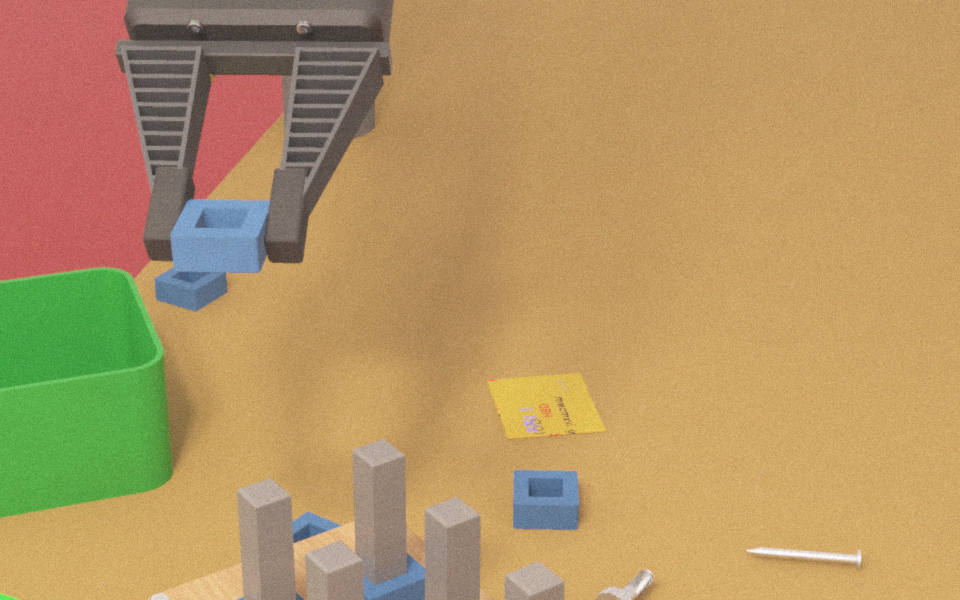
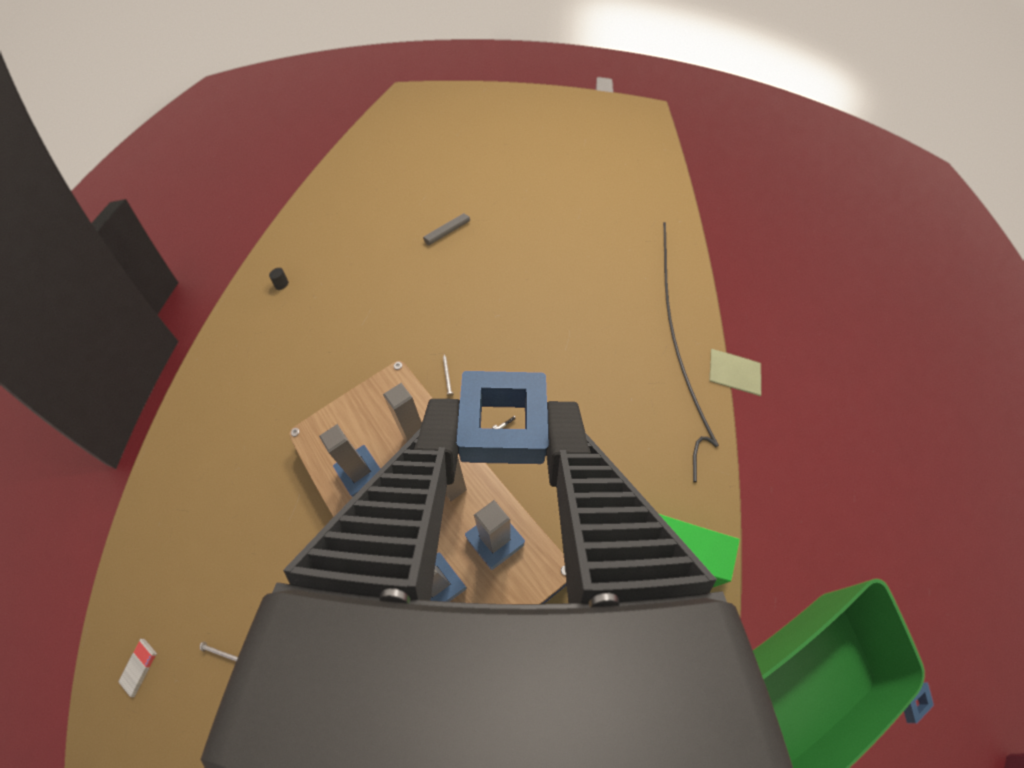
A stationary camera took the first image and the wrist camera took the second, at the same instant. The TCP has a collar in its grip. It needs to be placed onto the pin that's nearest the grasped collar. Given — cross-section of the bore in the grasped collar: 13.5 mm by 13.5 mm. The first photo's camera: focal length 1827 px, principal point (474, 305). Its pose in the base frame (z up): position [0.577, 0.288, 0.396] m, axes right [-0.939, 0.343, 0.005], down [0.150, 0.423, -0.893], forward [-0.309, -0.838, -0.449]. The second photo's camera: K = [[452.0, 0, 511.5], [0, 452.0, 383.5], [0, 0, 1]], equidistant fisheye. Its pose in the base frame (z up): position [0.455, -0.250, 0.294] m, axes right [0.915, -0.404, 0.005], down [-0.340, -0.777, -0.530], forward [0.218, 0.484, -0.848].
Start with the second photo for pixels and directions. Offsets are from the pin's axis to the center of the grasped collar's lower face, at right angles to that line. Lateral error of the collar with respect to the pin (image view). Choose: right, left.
Right
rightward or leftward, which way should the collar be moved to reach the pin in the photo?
leftward
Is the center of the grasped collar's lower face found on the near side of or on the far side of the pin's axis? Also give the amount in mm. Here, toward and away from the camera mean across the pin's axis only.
5 mm to the far side
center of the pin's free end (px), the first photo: (263, 490)
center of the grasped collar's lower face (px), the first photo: (225, 253)
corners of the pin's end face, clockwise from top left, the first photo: (241, 488), (270, 478), (286, 492), (257, 502)
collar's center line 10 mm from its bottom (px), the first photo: (222, 222)
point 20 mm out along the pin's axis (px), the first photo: (260, 435)
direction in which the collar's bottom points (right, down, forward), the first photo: [0.02, 0.88, 0.47]
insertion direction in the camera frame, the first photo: [0.00, 0.89, 0.45]
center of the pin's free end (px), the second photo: (491, 516)
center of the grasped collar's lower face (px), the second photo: (502, 426)
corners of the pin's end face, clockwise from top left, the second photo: (476, 514), (493, 501), (507, 518), (489, 531)
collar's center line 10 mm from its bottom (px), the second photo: (503, 410)
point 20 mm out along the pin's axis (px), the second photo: (490, 504)
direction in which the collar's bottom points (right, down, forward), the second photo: [-0.03, 0.55, 0.84]
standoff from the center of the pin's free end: 85 mm
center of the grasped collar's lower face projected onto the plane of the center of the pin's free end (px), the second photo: (505, 505)
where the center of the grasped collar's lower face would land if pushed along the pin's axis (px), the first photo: (240, 499)
